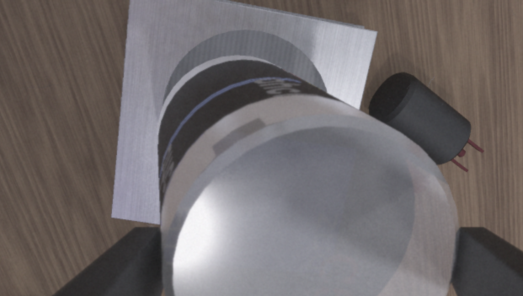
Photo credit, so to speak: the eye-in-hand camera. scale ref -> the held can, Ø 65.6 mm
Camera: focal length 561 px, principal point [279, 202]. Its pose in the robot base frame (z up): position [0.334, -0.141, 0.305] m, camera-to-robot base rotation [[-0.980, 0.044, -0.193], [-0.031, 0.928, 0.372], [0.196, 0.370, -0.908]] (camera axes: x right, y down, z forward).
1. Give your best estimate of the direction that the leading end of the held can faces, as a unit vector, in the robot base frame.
[0.01, 0.04, -1.00]

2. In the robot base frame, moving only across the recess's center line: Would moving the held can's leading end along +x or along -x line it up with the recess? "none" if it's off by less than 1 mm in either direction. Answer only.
-x

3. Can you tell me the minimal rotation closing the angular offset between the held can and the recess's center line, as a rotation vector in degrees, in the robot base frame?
[-1, 9, 0]

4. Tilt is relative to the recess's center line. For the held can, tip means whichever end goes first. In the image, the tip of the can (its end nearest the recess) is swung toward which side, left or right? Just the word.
left

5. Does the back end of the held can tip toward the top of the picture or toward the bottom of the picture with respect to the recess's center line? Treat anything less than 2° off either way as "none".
none

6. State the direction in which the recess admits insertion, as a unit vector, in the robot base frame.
[-0.15, 0.02, -0.99]

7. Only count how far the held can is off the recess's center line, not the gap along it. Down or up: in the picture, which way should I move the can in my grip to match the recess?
up

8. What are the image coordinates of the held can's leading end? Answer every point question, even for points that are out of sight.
[237, 135]

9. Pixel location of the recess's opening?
[246, 117]

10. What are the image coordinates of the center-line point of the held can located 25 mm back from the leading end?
[246, 150]

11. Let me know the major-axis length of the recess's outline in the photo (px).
168

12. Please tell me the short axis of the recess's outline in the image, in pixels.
165

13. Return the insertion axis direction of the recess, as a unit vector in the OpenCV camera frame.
[-0.05, -0.35, 0.93]

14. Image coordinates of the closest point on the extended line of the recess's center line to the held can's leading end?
[246, 126]

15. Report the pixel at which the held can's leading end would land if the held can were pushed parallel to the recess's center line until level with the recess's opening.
[238, 125]
